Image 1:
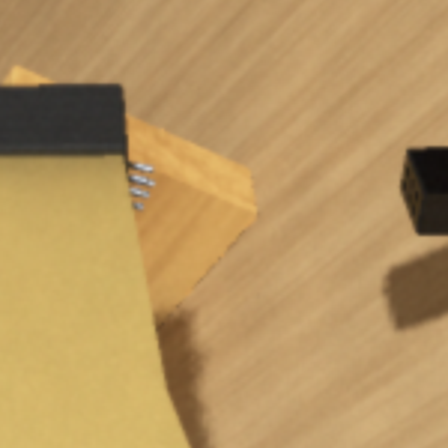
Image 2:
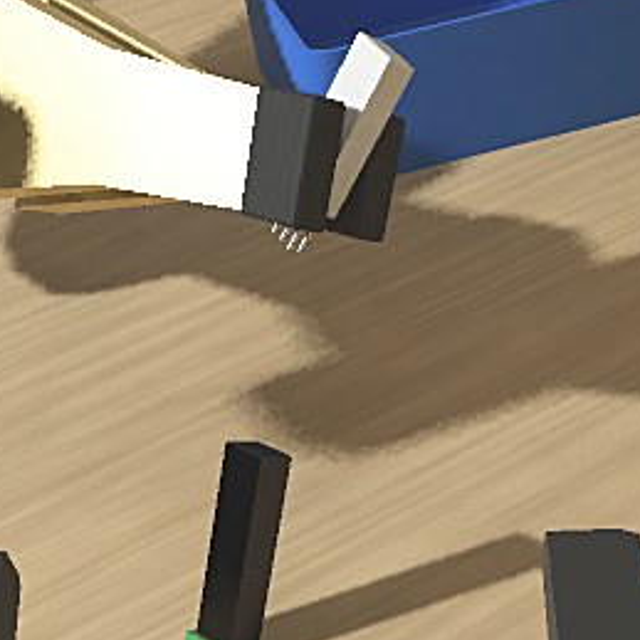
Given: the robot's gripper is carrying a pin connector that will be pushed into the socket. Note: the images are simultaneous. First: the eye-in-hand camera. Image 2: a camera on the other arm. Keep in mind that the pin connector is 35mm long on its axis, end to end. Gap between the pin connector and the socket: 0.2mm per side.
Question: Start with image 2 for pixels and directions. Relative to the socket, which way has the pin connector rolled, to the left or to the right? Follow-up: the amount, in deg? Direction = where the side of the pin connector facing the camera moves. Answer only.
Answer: 1 degree left
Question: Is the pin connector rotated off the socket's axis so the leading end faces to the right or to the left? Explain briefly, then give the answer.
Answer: Leading end at (287, 241)
30 mm back along its center line: (372, 79)
If it were straight, that would be at (317, 54)
The difference has a component of 56.9 px to the right
At about 6.16 px/mm, that's 56.9 / 6.16 = 9.2 mm
Its rear end leans asin(9.2 / 30) = 18° that way, so its leading end points to the left
=> Left
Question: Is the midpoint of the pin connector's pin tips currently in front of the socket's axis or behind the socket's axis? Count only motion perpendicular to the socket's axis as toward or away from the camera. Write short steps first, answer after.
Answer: Image 2: leading end at (287, 241), socket at (259, 448)
Image 1: leading end at (147, 188), socket at (410, 191)
Let g be the gap along the axis, d the offset away from image 2's camera, and s the offset to the right in image 2
s ≈ -1.0 mm
In image 2 it looks 35.8 mm out along the axis: 0.98 g + 0.22 d = 35.8
In image 1 it looks -0.9 mm across the axis (down is positive): 0.99 d + 0.11 s = -0.9
Solving: g = 36.7 mm, d = -0.8 mm
=> In front
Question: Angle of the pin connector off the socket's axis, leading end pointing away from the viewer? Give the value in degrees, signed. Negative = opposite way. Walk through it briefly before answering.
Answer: If it were straight, the pin connector would be seen about 86° from end-on
It's seen about 73° from end-on
Its rear end leans 86 - 73 = 13° toward the viewer, so its leading end points away from the viewer
=> 13
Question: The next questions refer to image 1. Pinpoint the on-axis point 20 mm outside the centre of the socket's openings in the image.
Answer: (268, 193)
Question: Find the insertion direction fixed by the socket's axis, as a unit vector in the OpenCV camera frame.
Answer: [1.00, 0.00, 0.05]
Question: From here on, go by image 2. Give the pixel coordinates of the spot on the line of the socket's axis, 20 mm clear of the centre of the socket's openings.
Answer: (277, 339)
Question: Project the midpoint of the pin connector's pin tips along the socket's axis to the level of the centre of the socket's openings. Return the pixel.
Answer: (253, 447)
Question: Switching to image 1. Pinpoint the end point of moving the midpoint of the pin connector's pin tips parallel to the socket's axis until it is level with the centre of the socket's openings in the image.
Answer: (412, 184)
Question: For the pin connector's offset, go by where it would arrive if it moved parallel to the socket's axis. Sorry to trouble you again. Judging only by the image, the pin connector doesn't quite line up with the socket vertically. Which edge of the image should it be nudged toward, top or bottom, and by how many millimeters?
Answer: Bottom, 0.9 mm
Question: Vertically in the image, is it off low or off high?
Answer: High
